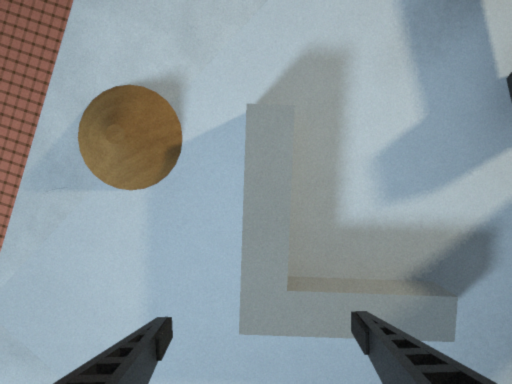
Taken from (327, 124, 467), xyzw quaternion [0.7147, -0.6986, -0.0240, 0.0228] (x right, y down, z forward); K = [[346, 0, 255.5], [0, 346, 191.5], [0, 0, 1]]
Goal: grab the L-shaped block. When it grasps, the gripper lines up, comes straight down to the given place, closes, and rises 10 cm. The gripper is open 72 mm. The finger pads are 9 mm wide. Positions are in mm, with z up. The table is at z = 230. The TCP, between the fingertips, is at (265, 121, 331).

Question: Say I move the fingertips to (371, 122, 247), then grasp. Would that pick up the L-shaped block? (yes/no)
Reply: no
